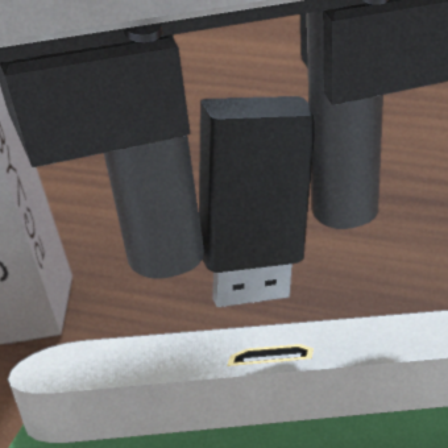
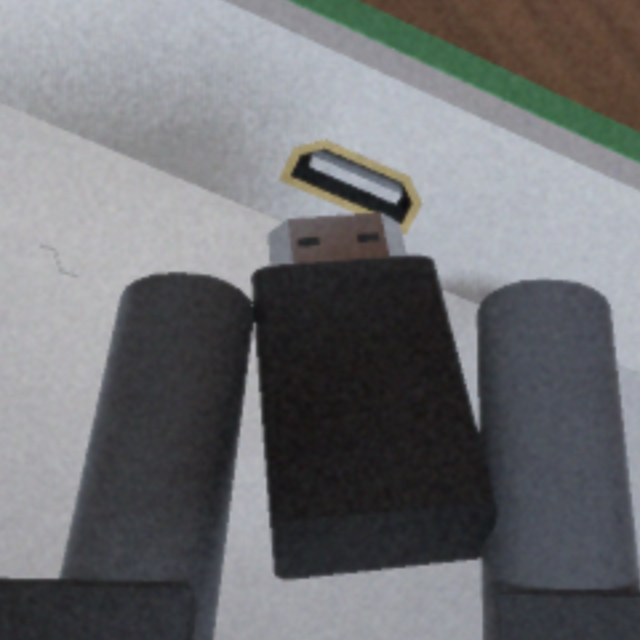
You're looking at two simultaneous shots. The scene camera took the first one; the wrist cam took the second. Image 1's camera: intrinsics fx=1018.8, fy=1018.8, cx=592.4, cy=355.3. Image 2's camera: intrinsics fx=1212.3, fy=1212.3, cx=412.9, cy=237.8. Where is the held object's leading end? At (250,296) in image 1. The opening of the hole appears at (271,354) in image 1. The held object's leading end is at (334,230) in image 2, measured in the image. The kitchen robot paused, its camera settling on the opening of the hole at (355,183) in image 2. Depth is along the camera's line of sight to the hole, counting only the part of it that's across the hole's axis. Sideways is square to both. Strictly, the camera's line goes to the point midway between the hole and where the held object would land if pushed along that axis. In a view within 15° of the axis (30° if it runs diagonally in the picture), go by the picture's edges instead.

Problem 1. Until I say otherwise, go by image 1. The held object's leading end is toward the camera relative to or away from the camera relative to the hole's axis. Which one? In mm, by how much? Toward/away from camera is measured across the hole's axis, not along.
Toward, 0.3 mm
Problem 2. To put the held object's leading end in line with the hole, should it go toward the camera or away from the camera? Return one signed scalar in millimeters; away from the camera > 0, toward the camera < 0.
0.3
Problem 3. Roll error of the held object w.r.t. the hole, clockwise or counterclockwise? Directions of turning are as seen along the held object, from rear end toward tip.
Counterclockwise
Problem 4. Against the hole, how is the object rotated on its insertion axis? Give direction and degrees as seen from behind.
Anticlockwise 25°
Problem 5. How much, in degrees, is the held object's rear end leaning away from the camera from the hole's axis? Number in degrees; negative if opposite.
-12
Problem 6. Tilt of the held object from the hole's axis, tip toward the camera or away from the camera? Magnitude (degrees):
Away, 12°
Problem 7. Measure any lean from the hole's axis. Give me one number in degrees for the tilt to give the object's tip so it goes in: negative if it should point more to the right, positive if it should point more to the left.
-11°
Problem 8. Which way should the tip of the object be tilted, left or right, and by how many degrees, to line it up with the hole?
Right, 11 degrees
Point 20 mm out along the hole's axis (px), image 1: (254,263)
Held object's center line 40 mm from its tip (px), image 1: (259,107)
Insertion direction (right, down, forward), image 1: [0.02, 0.88, 0.48]
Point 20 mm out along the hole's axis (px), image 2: (350,259)
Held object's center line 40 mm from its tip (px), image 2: (385,540)
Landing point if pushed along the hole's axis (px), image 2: (338,181)
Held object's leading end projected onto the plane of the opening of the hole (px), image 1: (262,356)
